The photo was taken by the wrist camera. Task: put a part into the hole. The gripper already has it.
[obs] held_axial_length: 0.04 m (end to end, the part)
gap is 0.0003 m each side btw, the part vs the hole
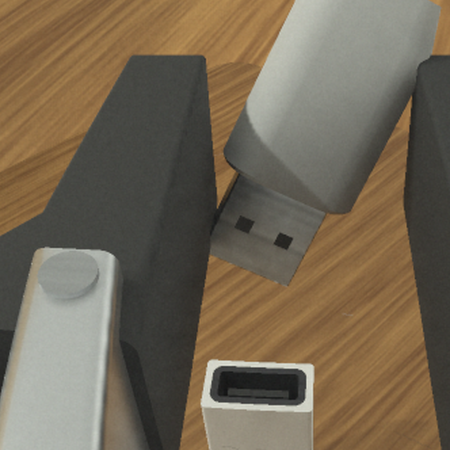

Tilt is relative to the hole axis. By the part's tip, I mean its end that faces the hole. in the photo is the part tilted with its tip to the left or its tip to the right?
left
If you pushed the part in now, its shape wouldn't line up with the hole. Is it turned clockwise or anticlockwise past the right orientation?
It's turned anticlockwise past it.
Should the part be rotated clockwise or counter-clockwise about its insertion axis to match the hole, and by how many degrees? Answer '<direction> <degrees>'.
clockwise 2
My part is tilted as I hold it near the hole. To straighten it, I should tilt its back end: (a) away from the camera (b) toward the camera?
b
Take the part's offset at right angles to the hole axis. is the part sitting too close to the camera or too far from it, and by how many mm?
too close to the camera, 2.9 mm
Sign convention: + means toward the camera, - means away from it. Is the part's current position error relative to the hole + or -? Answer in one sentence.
The error is +.
